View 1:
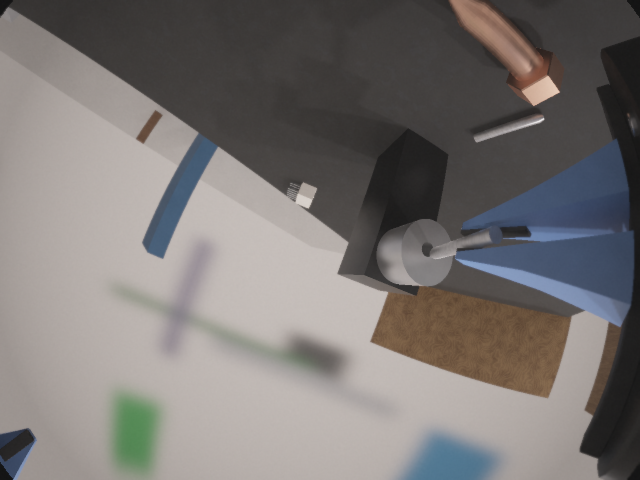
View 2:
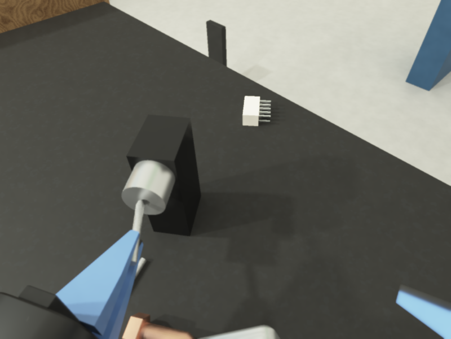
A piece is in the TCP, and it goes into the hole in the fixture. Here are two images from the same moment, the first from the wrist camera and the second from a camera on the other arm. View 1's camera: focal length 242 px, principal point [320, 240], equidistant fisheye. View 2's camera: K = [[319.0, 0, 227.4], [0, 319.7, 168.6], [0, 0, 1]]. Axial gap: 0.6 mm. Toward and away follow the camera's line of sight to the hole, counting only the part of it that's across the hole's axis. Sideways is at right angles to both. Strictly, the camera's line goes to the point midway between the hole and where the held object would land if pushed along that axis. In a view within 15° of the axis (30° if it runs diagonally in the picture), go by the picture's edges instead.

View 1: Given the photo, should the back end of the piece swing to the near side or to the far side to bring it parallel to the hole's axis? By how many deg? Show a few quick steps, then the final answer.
If it were straight, the piece would be seen about 40° from end-on
It's seen about 26° from end-on
Its back end leans 40 - 26 = 14° to the near side, so its tip points to the far side
So: 14° to the far side

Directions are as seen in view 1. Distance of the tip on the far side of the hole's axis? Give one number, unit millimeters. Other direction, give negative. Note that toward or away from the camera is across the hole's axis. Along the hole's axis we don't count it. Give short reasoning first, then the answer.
View 1: tip at [432, 254], hole at [427, 249]
View 2: tip at [140, 201], hole at [145, 202]
Let g be the gap along the axis, d the offset away from view 1's camera, and s the offset downward in view 1
s ≈ 2.5 mm
In view 1 it looks 2.2 mm out along the axis: 0.62 g + 0.78 d - 0.01 s = 2.2
In view 2 it looks 0.7 mm out along the axis: 0.85 g + 0.42 d - 0.32 s = 0.7
Solving: g = 0.6 mm, d = 2.4 mm
So: 2.4

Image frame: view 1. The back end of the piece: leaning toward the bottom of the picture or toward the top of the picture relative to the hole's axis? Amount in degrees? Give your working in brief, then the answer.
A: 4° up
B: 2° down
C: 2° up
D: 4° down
Tip at [432, 254]
30 mm back along its center line: [465, 244]
If it were straight, that would be at [479, 248]
The difference has a component of 5.7 px toward the top of the picture
At about 2.69 px/mm, that's 5.7 / 2.69 = 2.1 mm
Its back end leans asin(2.1 / 30) = 4° that way, so its tip points toward the bottom of the picture
So: A
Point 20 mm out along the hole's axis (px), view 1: [456, 244]
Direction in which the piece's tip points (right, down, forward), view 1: [0.03, 0.17, 0.98]
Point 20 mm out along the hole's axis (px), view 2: [135, 226]
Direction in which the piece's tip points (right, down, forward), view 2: [-0.09, -0.70, 0.71]
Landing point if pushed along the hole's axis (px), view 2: [140, 201]
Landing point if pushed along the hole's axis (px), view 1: [431, 254]
